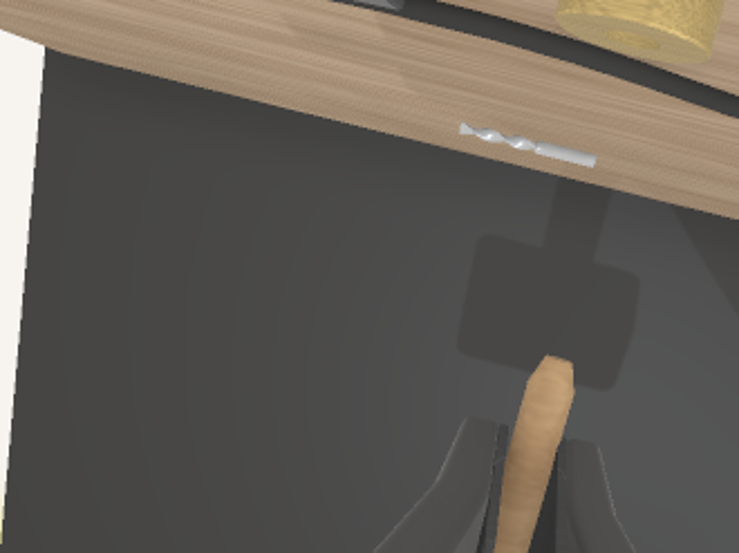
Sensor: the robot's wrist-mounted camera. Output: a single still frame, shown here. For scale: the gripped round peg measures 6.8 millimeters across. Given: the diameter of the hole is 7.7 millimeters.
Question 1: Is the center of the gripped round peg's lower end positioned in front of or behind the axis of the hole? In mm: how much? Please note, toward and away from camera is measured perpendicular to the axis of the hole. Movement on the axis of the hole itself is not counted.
0 mm
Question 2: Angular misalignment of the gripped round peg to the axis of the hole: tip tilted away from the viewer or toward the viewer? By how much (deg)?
0.0 deg
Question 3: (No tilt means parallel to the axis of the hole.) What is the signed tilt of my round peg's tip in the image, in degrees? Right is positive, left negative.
2.9°
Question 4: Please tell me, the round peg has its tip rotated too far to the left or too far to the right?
Too far to the right.
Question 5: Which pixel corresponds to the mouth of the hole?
(632, 39)
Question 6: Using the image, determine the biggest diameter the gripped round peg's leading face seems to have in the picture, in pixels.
27 px
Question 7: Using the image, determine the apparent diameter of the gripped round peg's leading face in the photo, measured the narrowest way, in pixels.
3 px
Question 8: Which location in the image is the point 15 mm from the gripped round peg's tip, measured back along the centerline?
(530, 459)
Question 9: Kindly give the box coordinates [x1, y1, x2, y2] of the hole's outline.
[603, 30, 660, 49]
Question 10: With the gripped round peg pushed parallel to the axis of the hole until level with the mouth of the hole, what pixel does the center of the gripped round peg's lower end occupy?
(633, 40)
